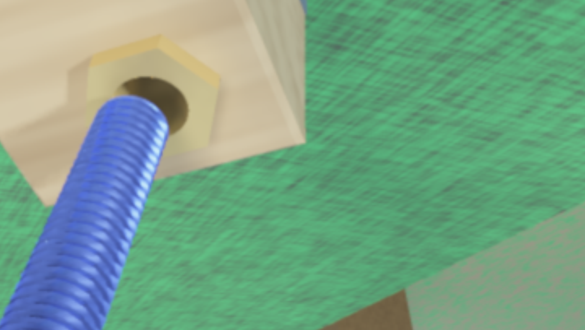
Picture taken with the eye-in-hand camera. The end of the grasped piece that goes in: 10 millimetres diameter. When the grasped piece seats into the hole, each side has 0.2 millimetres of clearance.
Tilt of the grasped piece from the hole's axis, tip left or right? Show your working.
Tip at (132,124)
30 mm back along its center line: (64,295)
If it were straight, that would be at (87,303)
The difference has a component of 24.3 px left
At about 9.74 px/mm, that's 24.3 / 9.74 = 2.5 mm
Its back end leans asin(2.5 / 30) = 5° that way, so its tip points right
So: Right

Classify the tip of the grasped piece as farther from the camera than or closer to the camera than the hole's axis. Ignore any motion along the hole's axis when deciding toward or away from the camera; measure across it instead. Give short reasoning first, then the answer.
Tip at (132,124), hole at (150,108)
Gap along the axis ≈ 3.0 mm
Pushed straight in, it lands at (136,110)
Its miss has a component of 5.5 px farther from the camera
Scale that way ≈ 5.82 px/mm
Offset = 5.5 / 5.82 = 0.9 mm
So: Farther
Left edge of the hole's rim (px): (111,99)
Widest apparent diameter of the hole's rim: 78 px
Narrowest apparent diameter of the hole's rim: 61 px
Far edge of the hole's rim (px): (142,137)
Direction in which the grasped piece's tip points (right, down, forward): [0.13, -0.58, 0.80]
